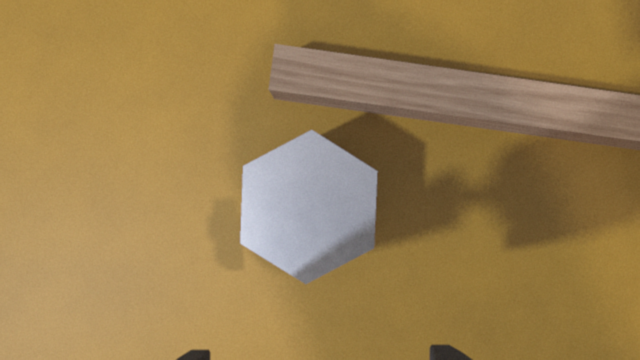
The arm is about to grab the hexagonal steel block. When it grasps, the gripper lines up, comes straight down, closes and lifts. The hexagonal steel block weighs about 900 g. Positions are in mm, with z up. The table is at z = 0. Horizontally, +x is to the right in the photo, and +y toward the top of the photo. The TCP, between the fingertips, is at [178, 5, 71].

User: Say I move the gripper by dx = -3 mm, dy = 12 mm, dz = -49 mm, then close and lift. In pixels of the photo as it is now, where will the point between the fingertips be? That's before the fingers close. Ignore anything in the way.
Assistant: [313, 280]

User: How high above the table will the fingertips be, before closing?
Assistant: 22 mm

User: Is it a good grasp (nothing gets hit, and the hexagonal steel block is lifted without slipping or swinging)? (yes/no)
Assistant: no
